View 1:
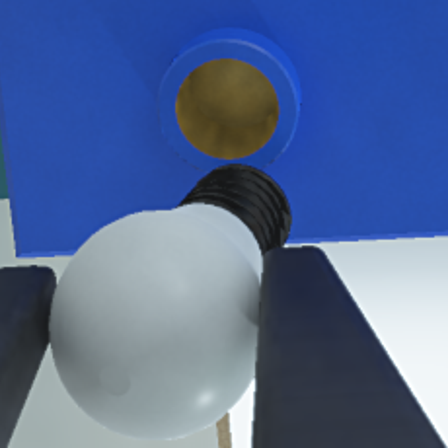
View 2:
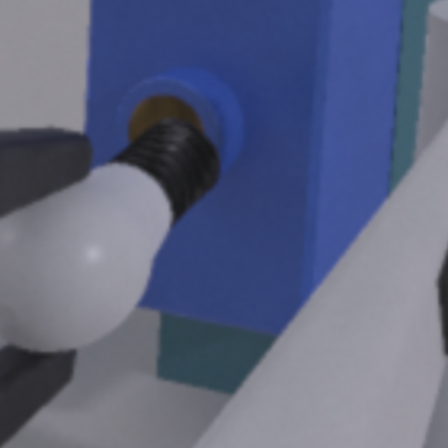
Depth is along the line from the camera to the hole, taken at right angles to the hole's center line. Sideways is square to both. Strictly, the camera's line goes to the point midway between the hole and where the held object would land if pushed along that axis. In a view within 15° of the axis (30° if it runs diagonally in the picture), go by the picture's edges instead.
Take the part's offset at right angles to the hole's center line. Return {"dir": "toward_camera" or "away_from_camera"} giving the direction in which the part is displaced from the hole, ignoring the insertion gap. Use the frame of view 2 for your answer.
{"dir": "toward_camera"}
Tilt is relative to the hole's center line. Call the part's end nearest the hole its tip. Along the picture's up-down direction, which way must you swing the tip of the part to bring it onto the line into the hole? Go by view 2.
Downward
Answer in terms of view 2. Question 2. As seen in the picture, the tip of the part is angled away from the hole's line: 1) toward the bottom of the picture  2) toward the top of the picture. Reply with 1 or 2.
2
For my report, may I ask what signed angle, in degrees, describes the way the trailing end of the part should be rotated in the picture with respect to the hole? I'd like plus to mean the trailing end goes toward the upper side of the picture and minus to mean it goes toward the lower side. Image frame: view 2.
+10.9°
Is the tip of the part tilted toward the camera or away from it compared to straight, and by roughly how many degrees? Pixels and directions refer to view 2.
Toward the camera, 6.6°
